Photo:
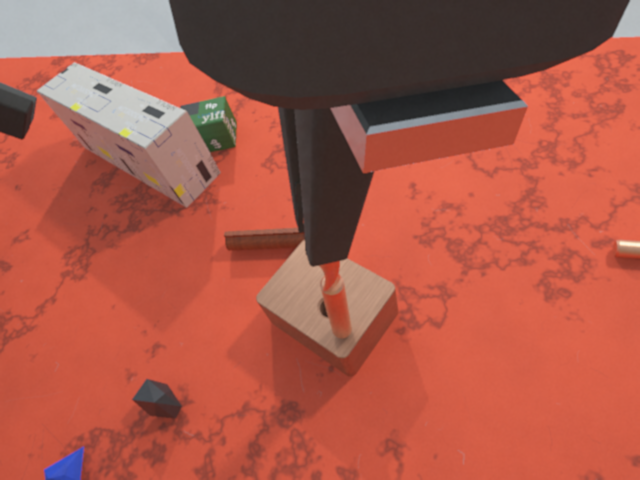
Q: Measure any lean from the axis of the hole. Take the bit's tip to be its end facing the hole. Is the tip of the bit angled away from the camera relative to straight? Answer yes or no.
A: yes
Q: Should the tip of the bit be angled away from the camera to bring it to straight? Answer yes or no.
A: no
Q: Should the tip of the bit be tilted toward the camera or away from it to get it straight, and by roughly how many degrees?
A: Toward the camera, 2.4°
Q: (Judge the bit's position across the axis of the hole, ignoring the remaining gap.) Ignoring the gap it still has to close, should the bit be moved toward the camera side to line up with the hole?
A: No
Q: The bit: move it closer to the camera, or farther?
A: Farther
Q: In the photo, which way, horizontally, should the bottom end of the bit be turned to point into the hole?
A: Right
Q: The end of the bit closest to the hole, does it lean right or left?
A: It leans left.
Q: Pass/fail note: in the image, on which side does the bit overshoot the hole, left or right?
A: Right
